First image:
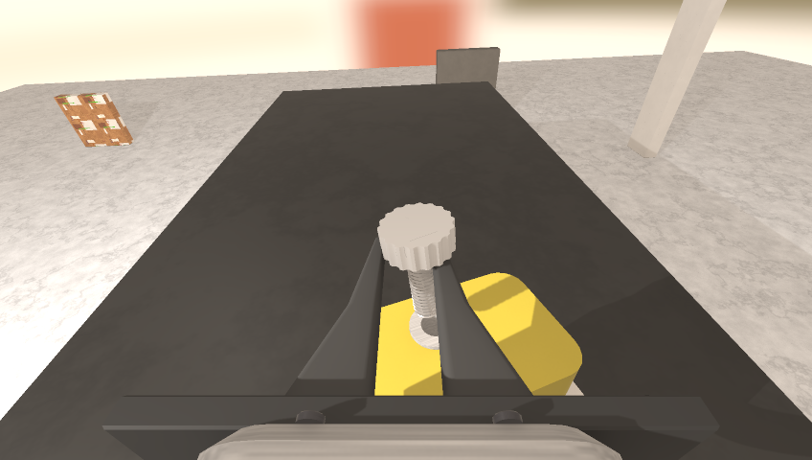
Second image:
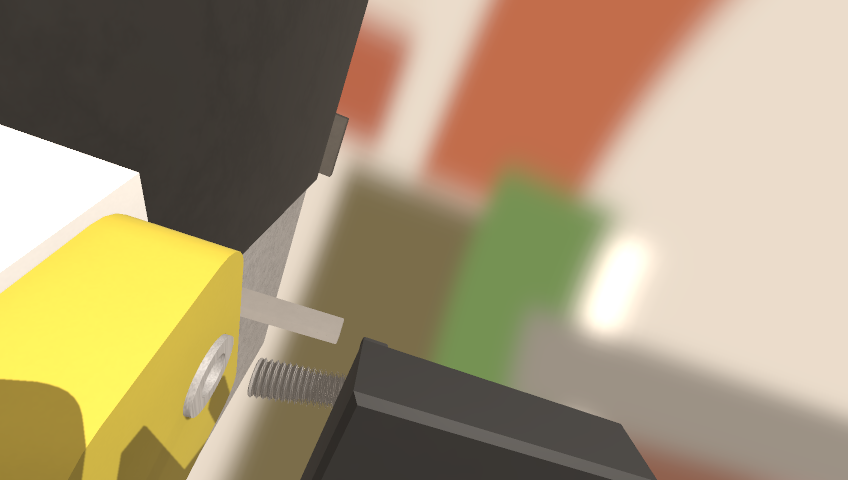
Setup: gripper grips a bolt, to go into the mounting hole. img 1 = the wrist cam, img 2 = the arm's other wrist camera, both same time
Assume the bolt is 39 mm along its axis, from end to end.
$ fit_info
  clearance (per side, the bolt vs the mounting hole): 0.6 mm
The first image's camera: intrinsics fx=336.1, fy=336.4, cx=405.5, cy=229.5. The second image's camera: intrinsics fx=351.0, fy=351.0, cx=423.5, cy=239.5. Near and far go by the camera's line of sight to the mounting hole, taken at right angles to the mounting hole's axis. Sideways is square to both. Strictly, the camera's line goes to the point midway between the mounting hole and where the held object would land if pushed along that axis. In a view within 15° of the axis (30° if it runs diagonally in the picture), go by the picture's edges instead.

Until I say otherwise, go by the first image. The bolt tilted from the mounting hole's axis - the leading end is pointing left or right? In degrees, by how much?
5° right
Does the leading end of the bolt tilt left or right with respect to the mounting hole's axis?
right
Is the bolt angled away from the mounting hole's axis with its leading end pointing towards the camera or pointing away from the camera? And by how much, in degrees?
1° towards
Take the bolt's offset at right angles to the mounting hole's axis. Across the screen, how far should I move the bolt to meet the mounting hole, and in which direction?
3.2 mm to the right
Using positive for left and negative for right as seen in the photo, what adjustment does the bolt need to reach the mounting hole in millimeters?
-3.2 mm
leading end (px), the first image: (427, 308)
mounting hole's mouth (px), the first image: (435, 324)
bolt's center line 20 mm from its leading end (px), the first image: (421, 269)
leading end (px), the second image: (254, 376)
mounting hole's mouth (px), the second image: (213, 375)
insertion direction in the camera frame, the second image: [-0.93, -0.34, -0.18]
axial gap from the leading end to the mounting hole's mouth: 9.8 mm
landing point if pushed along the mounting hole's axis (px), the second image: (215, 366)
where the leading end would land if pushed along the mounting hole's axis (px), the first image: (426, 324)
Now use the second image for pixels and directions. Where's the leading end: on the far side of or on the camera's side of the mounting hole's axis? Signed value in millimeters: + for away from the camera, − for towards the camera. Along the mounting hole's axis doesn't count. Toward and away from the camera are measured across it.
-2.5
